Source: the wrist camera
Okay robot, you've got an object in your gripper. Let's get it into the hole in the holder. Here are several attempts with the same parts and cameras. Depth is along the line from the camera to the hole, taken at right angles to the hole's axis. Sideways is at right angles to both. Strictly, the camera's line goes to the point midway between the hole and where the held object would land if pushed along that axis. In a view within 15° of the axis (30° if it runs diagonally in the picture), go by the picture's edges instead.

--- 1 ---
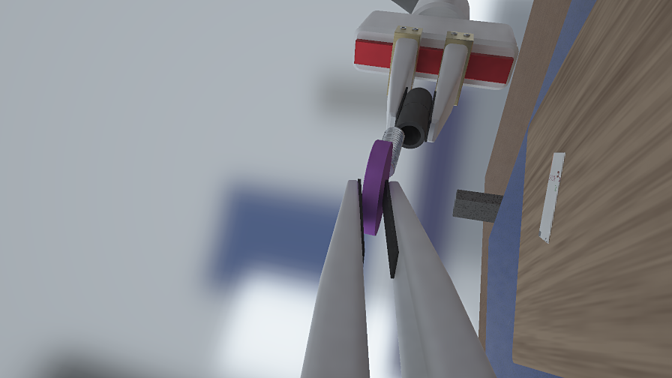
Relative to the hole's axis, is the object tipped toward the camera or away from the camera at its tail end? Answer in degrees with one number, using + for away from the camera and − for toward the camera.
2

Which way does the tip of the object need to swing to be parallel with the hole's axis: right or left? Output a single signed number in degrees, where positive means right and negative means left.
0
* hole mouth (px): x=409, y=135
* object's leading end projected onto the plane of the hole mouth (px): x=395, y=133
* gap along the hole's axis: 2 mm

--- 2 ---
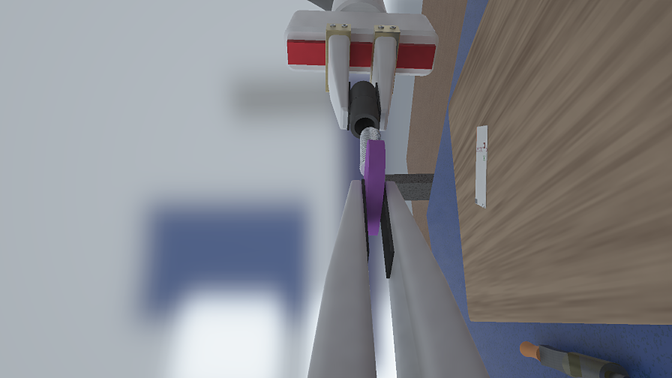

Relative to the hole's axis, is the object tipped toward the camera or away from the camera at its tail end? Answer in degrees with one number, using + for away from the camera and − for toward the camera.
0

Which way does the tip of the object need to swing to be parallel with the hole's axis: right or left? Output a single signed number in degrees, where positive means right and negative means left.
-1

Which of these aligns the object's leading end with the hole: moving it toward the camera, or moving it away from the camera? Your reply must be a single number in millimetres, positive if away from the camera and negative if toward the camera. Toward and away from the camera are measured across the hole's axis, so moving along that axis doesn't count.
0
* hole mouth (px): x=364, y=127
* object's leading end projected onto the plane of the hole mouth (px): x=369, y=126
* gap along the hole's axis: 9 mm

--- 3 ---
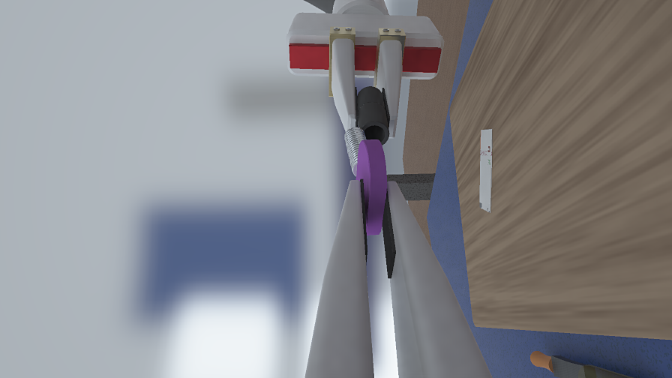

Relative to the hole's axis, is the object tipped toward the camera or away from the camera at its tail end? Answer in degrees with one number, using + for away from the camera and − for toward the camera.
1

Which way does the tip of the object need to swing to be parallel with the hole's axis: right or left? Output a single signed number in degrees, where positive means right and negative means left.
7

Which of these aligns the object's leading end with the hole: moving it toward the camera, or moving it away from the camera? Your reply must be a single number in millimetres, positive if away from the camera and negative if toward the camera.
2
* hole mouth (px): x=373, y=135
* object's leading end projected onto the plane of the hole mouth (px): x=354, y=134
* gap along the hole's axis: 2 mm

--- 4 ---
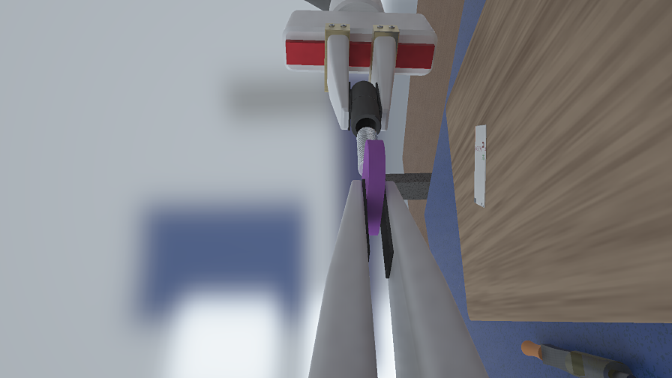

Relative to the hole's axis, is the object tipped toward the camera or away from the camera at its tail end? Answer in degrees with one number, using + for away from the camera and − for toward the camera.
0

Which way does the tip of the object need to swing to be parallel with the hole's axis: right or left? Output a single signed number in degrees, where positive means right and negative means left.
0

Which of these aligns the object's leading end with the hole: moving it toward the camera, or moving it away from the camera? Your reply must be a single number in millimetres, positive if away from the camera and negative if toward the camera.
0
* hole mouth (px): x=366, y=127
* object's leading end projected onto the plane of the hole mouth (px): x=366, y=127
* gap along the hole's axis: 8 mm

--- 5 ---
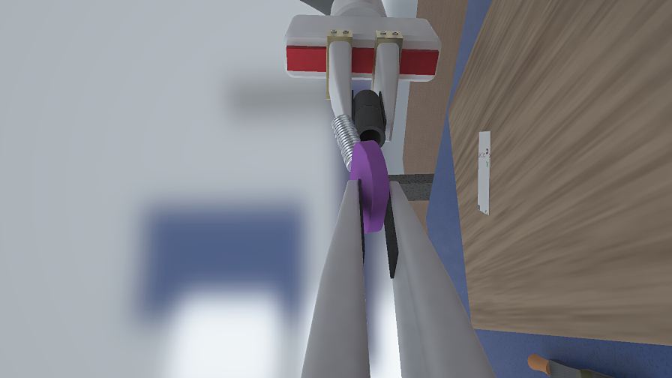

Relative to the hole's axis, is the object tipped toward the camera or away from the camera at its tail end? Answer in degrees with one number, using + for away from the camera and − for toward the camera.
12

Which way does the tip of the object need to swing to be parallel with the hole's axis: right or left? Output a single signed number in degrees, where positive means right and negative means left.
14

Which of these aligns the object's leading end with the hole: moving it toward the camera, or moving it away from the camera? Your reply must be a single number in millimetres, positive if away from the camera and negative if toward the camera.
11
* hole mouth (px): x=370, y=139
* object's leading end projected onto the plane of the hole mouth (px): x=341, y=120
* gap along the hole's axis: 2 mm

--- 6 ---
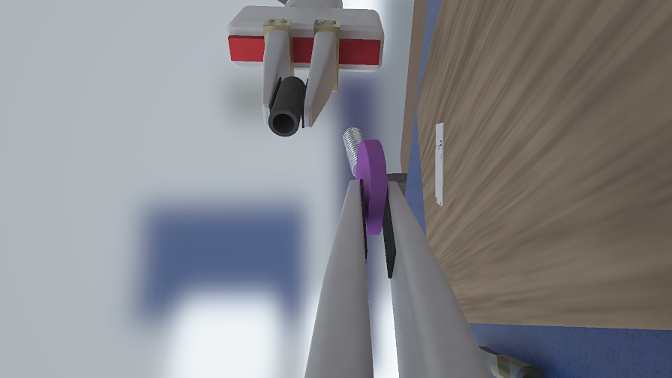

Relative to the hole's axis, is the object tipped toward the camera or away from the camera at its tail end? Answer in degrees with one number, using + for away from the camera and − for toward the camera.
-1

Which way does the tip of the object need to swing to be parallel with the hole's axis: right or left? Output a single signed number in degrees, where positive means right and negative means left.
8
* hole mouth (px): x=283, y=123
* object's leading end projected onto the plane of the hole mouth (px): x=352, y=132
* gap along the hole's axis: 4 mm

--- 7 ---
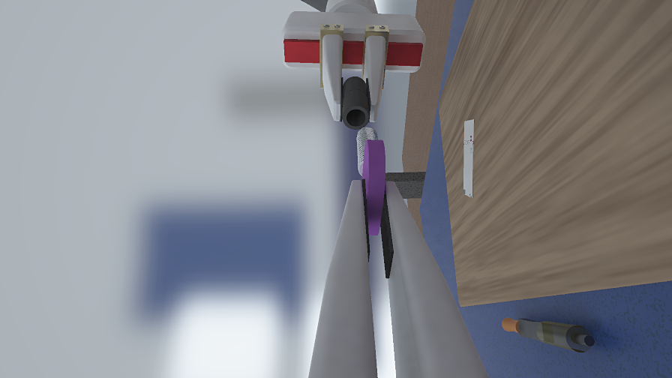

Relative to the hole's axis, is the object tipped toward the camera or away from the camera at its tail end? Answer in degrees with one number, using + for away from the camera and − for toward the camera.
0

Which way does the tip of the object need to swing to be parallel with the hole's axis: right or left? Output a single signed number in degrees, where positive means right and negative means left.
0

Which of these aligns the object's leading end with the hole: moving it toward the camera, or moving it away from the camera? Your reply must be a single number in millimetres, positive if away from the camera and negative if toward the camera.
5
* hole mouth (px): x=356, y=117
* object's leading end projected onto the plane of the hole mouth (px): x=364, y=108
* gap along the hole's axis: 29 mm

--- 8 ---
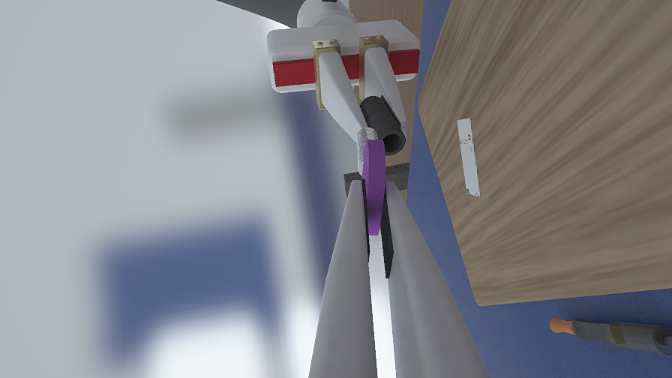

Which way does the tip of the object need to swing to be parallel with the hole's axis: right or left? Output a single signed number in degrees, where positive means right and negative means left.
-10

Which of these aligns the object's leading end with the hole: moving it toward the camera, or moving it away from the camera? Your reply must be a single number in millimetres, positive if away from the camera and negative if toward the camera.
12
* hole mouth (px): x=391, y=143
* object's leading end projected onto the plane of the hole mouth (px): x=366, y=134
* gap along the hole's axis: 2 mm
